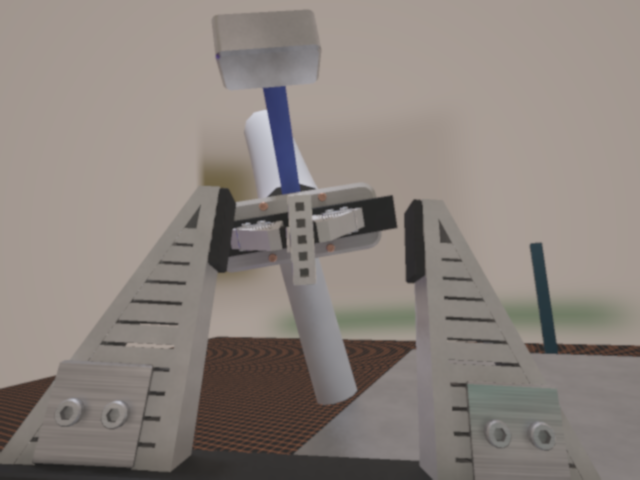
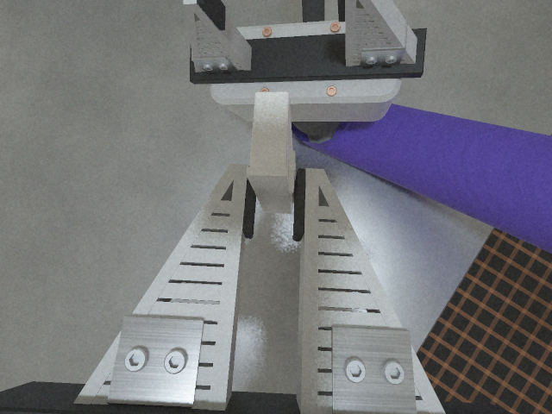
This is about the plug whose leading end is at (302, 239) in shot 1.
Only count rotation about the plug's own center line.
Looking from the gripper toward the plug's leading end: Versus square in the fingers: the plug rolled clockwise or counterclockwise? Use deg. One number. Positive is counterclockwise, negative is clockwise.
6
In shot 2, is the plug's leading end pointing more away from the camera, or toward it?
Away
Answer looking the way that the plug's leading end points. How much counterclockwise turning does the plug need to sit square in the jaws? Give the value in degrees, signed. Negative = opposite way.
-6
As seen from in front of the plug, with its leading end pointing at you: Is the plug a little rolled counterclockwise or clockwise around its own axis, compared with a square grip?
Clockwise
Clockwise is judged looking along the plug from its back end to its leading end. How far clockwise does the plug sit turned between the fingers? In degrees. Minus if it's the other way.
-6
